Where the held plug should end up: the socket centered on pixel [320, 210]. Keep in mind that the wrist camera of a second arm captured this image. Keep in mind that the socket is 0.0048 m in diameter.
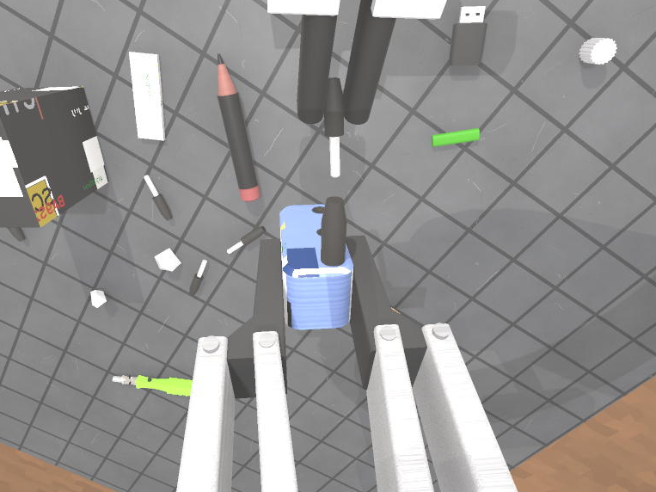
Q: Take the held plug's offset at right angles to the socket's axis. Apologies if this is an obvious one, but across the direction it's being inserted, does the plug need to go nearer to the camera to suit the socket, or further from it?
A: nearer
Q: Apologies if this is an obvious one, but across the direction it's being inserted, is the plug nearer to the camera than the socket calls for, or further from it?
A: further
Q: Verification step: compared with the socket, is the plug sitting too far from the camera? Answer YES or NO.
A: YES
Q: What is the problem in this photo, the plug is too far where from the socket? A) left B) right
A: B
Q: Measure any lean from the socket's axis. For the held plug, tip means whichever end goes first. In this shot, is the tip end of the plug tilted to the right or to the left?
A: It's tilted to the right.
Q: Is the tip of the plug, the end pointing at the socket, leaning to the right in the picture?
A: Yes
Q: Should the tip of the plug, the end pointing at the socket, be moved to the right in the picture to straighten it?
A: No
